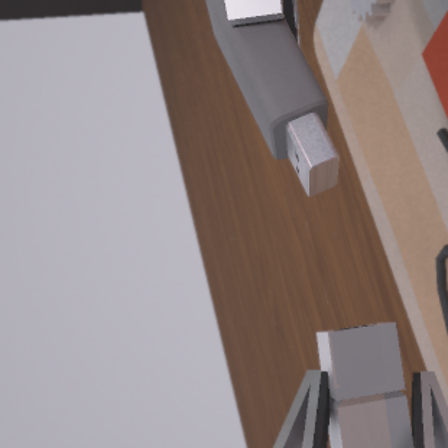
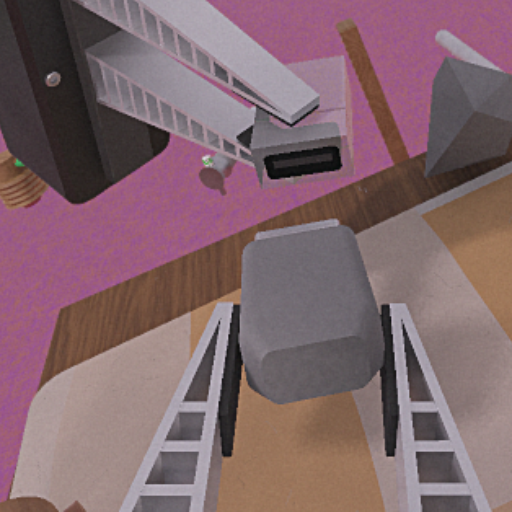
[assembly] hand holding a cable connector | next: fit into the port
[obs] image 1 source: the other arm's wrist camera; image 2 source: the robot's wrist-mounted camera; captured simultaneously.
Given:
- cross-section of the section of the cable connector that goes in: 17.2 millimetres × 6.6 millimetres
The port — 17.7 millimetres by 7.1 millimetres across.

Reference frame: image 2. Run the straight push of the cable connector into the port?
Not yet. Tilt the cable connector's tail end 4° left and 19° farther from the camera, pivoting on its leading end. Roll it 2° counterclockwise, as seen from its tail end. Shift the cable connector 1.8 mm farther from the camera. Then guide it straight in.
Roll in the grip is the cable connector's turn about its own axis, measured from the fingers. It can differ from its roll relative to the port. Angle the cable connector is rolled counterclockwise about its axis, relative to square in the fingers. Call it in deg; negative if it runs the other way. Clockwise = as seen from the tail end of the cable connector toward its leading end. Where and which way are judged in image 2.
9
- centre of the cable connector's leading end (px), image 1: (323, 178)
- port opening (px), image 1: (353, 327)
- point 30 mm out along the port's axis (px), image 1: (332, 170)
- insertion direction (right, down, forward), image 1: [0.15, 0.97, -0.19]
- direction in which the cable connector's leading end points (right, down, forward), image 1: [0.45, 0.85, -0.25]
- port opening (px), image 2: (302, 162)
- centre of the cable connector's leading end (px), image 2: (299, 240)
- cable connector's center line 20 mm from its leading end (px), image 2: (305, 284)
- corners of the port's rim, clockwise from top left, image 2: (262, 156), (337, 144), (343, 169), (268, 180)
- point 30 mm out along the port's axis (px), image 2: (298, 250)
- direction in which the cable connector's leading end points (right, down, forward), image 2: [-0.11, -0.22, 0.97]
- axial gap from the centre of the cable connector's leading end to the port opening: 28.9 mm
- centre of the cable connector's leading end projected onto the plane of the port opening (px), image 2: (303, 156)
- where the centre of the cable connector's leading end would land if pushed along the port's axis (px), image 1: (343, 329)
